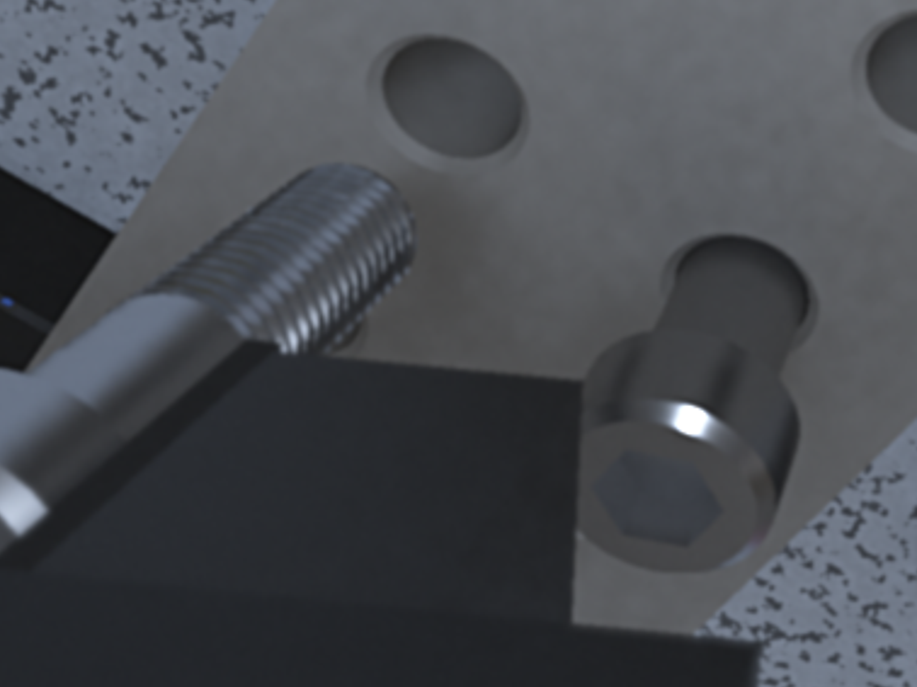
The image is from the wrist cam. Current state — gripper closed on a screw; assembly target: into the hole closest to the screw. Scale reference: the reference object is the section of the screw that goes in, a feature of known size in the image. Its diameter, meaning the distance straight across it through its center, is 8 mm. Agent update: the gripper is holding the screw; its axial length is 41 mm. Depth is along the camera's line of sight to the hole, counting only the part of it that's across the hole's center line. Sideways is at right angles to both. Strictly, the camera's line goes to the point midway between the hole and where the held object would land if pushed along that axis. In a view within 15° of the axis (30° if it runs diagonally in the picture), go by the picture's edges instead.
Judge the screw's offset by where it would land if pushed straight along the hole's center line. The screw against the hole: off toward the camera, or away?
away
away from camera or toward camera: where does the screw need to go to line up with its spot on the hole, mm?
toward camera, 1.8 mm
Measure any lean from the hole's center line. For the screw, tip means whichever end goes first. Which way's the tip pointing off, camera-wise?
Away from the camera.
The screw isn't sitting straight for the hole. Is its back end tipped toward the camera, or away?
Toward
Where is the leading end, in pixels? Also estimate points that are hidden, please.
(346, 230)
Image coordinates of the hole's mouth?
(447, 106)
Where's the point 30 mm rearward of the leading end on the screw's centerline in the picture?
(62, 468)
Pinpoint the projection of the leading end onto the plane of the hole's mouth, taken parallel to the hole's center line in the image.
(423, 119)
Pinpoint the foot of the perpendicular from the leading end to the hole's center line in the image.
(371, 217)
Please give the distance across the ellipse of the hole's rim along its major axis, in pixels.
147 px
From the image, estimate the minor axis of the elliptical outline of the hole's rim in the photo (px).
111 px
